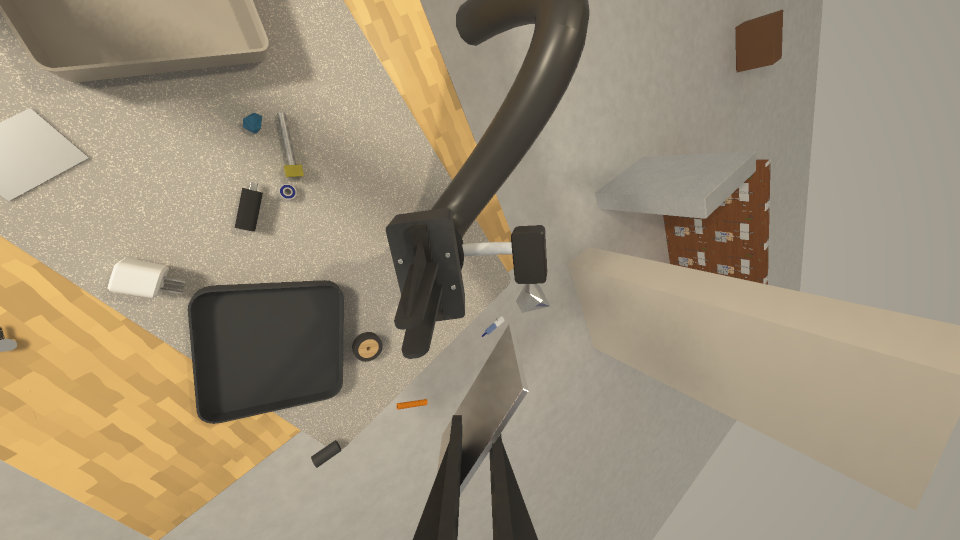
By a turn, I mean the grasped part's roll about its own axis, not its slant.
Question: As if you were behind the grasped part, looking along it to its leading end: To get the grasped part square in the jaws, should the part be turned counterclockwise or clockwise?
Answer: Counterclockwise
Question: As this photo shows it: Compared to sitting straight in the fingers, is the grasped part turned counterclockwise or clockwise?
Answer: Clockwise
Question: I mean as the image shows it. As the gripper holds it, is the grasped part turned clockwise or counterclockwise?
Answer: Clockwise
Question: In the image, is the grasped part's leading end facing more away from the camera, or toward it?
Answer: Away
